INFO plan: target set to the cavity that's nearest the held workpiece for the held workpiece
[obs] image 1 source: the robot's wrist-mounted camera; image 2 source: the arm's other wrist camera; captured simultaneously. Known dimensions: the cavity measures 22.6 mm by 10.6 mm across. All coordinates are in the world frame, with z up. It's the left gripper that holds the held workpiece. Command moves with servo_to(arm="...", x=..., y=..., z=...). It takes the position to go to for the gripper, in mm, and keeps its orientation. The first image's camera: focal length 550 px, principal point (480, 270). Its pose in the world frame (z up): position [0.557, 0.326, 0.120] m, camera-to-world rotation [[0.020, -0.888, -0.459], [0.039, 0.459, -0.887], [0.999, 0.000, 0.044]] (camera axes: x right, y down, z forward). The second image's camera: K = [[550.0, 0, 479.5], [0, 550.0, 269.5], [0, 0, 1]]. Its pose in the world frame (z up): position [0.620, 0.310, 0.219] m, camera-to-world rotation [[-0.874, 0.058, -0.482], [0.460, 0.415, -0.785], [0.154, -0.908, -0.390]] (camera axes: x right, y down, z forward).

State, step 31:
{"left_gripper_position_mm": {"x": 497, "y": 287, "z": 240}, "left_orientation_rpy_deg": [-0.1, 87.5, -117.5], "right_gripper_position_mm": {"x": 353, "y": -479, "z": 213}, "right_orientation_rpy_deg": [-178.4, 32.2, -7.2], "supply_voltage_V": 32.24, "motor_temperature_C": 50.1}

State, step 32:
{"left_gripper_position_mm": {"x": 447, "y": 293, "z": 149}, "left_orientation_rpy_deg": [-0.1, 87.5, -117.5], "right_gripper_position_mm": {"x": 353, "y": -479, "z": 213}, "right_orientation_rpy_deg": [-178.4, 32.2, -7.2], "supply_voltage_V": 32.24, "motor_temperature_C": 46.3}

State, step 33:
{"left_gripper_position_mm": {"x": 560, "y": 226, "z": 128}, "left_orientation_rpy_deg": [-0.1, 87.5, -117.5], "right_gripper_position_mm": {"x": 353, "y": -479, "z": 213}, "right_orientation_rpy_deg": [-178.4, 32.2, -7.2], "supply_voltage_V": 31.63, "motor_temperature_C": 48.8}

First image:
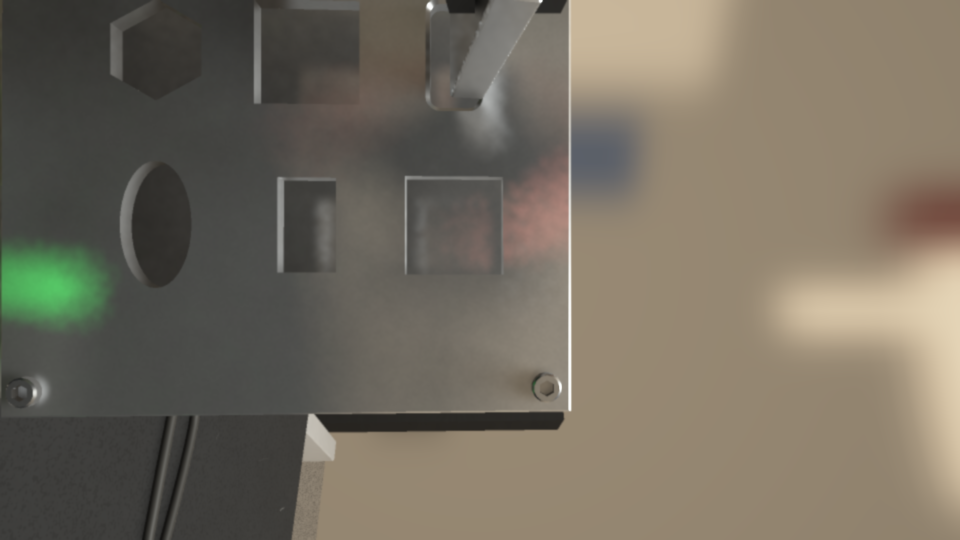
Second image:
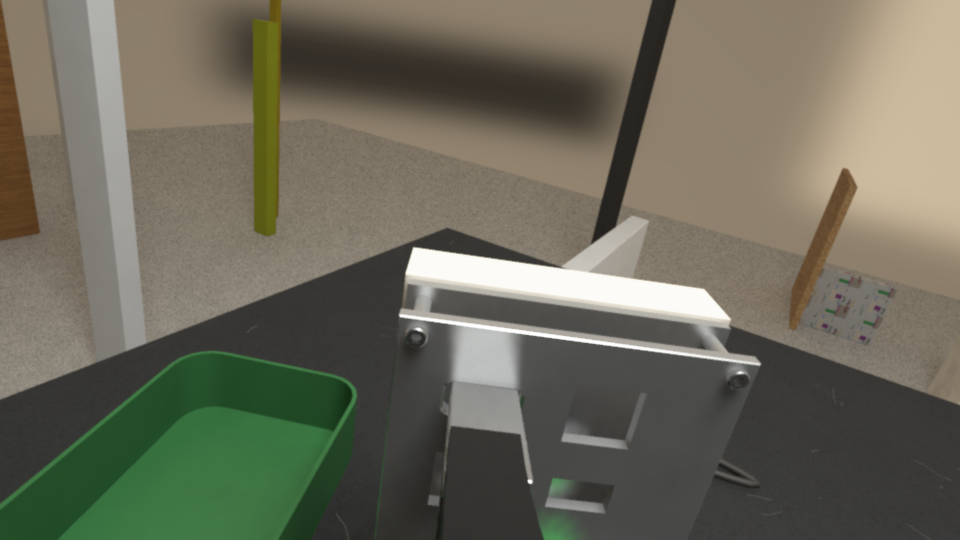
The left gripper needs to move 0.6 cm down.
servo_to(arm="left", x=560, y=226, z=122)
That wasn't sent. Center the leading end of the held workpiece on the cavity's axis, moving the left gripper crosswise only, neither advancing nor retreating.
servo_to(arm="left", x=560, y=226, z=125)
